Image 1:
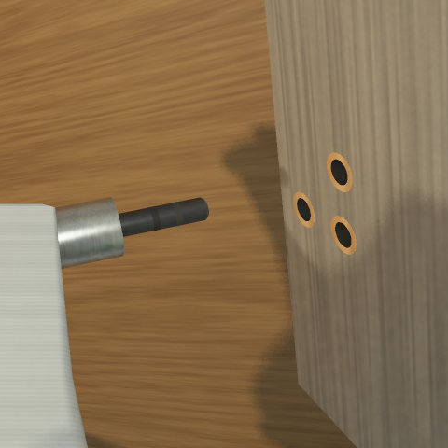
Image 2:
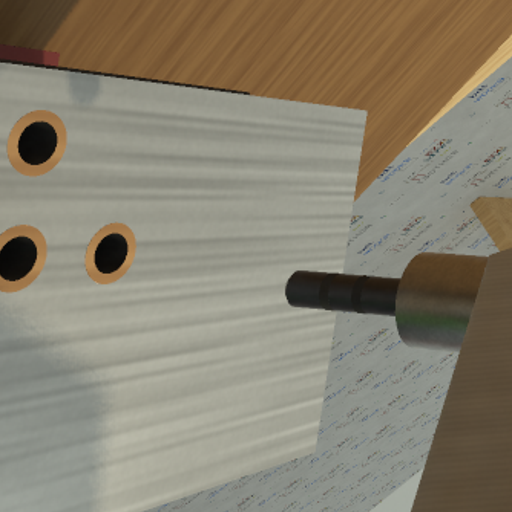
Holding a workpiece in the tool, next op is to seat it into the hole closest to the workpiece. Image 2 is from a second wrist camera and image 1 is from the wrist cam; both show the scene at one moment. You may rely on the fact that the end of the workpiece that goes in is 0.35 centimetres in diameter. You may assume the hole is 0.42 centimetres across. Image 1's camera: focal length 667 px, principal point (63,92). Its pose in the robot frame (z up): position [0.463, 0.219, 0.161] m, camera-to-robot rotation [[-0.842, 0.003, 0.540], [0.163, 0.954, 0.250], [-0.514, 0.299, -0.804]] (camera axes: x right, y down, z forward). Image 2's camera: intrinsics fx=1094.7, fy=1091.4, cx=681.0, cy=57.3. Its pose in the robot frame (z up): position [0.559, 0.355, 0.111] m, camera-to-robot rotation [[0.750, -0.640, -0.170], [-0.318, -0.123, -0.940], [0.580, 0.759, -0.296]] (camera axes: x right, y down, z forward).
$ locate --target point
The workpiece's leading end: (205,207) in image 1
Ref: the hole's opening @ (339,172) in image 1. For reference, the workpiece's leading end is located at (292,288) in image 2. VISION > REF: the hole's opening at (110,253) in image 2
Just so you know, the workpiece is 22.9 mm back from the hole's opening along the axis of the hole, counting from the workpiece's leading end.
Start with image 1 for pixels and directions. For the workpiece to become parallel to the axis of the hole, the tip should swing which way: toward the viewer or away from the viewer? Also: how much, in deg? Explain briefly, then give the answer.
Tip at (205,207)
20 mm back along its center line: (76,234)
If it were straight, that would be at (79,242)
The difference has a component of 1.4 px away from the viewer
At about 1.13 px/mm, that's 1.4 / 1.13 = 1.2 mm
Its back end leans asin(1.2 / 20) = 3° that way, so its tip points toward the viewer
Final answer: Away, 3°
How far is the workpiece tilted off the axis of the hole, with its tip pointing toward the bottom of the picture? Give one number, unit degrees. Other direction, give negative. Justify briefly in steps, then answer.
Tip at (205,207)
20 mm back along its center line: (76,234)
If it were straight, that would be at (79,242)
The difference has a component of 8.6 px toward the top of the picture
At about 7.01 px/mm, that's 8.6 / 7.01 = 1.2 mm
Its back end leans asin(1.2 / 20) = 3° that way, so its tip points toward the bottom of the picture
Final answer: 3
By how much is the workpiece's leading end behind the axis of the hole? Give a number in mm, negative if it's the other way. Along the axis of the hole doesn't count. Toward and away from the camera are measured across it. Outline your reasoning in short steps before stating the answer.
Image 1: tip at (205,207), hole at (339,172)
Image 2: tip at (292,288), hole at (110,253)
Let g be the gap along the axis, d the offset away from image 1's camera, and s the offset downward in image 1
s ≈ -0.1 mm
In image 1 it looks 19.6 mm out along the axis: 0.85 g + 0.52 d = 19.6
In image 2 it looks 16.3 mm out along the axis: 0.71 g - 0.44 d - 0.55 s = 16.3
Solving: g = 23.0 mm, d = 0.1 mm
Final answer: 0.1
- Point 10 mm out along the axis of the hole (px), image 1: (282,187)
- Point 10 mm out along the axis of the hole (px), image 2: (187,268)
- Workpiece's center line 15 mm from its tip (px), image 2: (430,300)
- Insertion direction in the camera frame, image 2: [-0.94, -0.09, 0.33]
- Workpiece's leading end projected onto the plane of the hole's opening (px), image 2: (111,252)
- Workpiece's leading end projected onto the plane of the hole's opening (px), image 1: (339,171)
